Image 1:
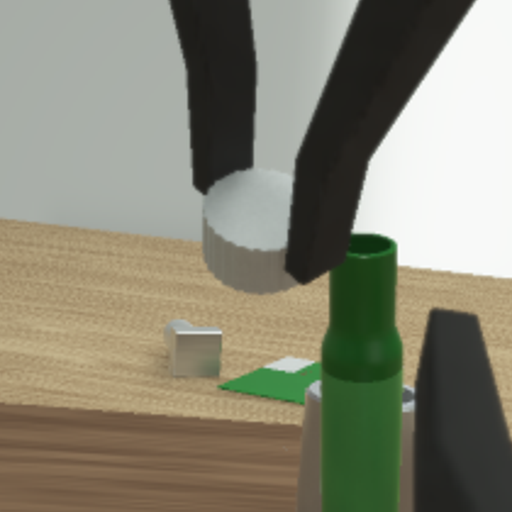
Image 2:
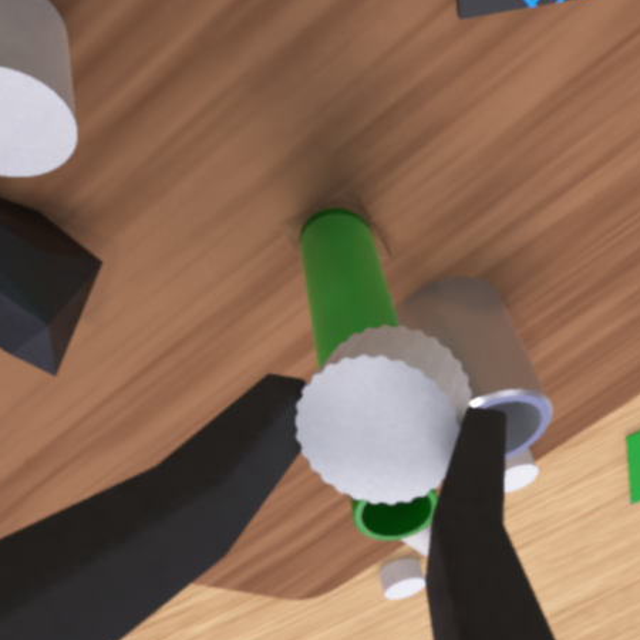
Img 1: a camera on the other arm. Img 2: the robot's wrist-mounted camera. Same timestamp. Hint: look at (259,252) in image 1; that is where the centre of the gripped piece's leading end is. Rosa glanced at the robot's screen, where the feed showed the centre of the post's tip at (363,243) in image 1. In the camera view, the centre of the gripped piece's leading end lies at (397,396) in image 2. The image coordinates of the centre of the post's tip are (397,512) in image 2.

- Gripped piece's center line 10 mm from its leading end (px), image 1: (262,216)
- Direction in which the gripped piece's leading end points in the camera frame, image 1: [-0.15, 0.65, 0.74]
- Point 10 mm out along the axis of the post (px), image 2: (406,553)
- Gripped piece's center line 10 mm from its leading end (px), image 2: (381,426)
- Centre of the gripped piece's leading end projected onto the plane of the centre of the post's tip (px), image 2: (389,366)
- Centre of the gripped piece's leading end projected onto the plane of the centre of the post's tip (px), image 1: (261,288)
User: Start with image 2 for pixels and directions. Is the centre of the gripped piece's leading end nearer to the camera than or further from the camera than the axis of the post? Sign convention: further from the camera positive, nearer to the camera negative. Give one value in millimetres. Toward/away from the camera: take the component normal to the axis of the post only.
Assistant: -32.3
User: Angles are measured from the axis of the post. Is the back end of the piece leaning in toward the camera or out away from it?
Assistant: toward
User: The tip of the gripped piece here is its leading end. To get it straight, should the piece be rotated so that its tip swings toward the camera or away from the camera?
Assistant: Toward the camera
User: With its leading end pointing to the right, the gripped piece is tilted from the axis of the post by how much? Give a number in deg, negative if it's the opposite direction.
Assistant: 18
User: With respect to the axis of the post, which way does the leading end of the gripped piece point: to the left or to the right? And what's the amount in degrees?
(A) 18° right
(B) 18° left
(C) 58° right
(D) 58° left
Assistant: A
